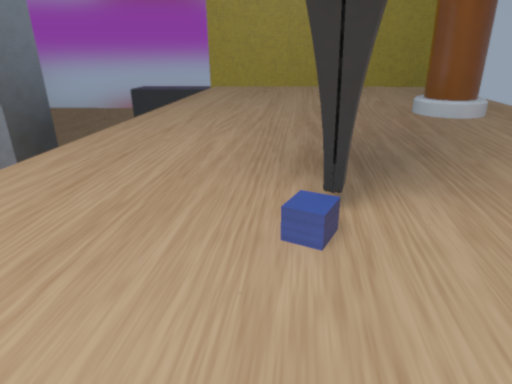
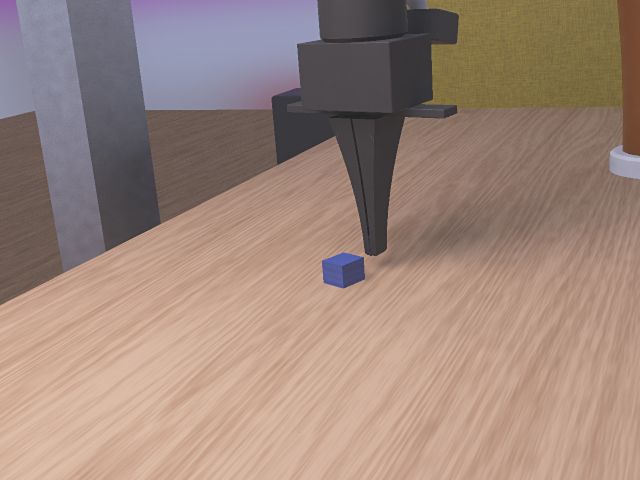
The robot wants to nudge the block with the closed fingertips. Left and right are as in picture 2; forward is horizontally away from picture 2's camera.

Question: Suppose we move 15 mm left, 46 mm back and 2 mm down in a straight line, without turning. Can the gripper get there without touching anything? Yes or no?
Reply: No
